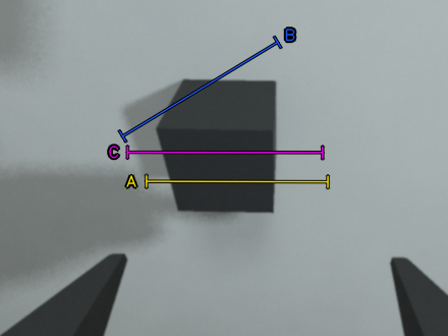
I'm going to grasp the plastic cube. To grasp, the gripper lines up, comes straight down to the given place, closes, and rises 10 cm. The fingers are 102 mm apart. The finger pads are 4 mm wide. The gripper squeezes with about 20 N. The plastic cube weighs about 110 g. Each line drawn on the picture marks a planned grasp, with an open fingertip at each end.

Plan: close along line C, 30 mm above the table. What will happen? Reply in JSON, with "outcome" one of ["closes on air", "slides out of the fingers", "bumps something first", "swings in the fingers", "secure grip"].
{"outcome": "secure grip"}
